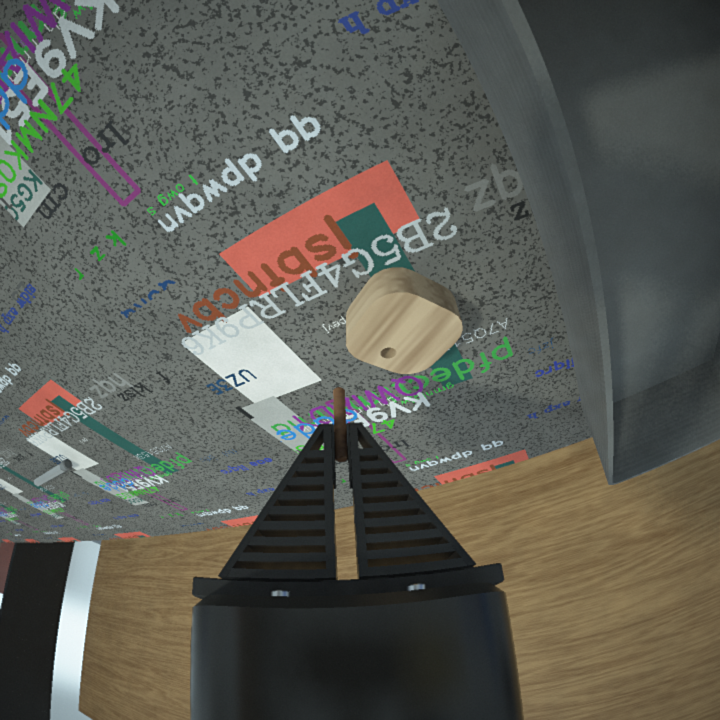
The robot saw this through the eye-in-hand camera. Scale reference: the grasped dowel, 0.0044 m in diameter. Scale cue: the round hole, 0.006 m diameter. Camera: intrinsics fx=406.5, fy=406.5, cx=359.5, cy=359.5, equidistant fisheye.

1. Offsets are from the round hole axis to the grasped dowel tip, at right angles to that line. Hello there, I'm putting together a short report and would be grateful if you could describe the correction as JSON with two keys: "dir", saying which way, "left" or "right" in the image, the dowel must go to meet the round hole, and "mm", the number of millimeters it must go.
{"dir": "right", "mm": 18.9}
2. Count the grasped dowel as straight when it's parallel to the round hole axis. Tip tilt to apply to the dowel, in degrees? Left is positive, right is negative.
-2°
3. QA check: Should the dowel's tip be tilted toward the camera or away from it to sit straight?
The tip should be tilted 2° away from the camera.
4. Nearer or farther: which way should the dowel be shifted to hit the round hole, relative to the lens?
Nearer
